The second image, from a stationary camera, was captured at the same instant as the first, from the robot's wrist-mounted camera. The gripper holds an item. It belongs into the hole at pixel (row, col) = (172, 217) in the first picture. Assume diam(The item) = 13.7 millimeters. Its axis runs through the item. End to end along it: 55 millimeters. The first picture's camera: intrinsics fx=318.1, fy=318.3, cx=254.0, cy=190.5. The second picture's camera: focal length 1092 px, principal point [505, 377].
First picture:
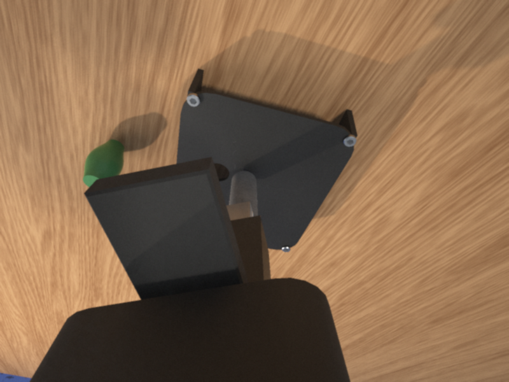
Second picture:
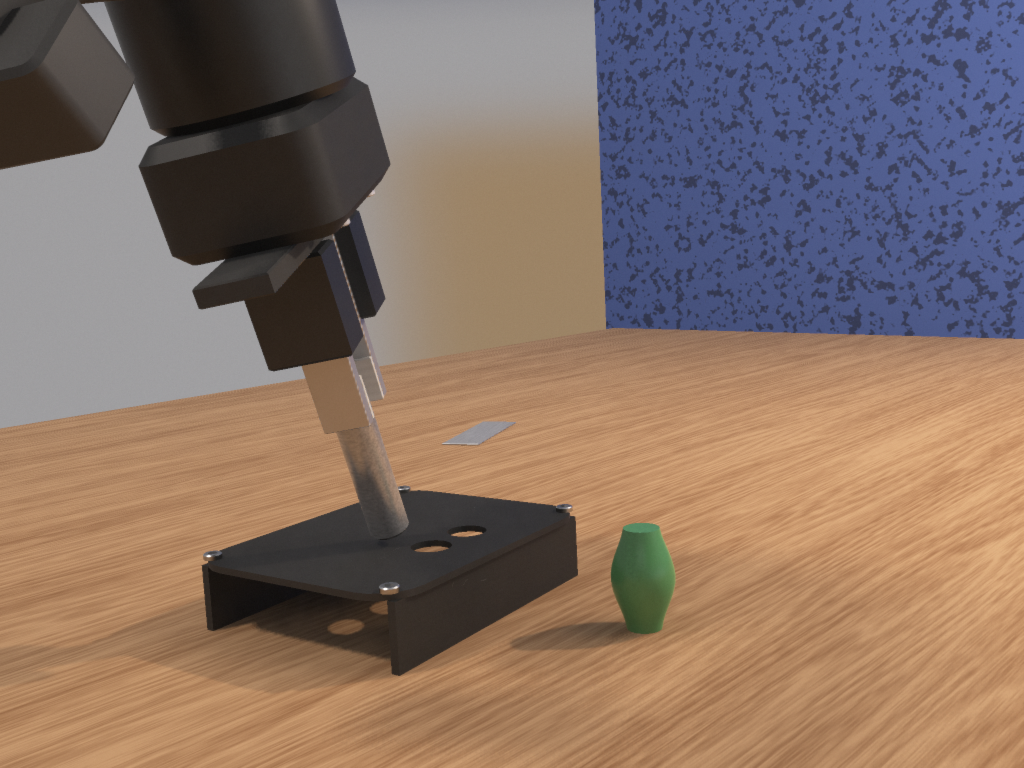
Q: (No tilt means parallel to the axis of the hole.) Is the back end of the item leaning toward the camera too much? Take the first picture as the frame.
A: Yes

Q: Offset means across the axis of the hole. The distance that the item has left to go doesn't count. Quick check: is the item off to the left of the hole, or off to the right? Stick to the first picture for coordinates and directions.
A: It's off to the right.

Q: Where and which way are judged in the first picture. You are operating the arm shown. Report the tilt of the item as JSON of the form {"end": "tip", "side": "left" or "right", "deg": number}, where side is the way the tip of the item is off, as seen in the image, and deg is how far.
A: {"end": "tip", "side": "left", "deg": 2}

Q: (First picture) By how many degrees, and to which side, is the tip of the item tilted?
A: 2° to the left
